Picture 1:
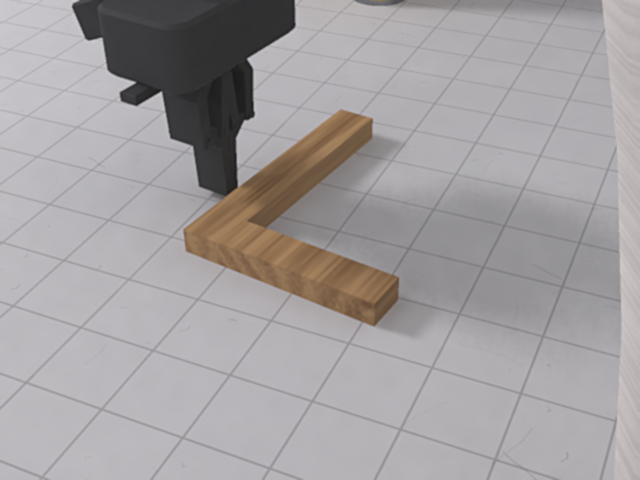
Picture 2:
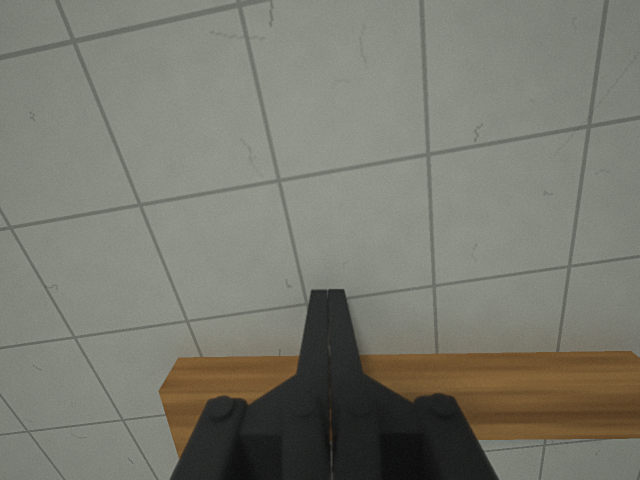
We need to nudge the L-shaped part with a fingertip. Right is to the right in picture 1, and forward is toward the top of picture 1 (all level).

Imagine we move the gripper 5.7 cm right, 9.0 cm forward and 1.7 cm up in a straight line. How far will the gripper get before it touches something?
All the way
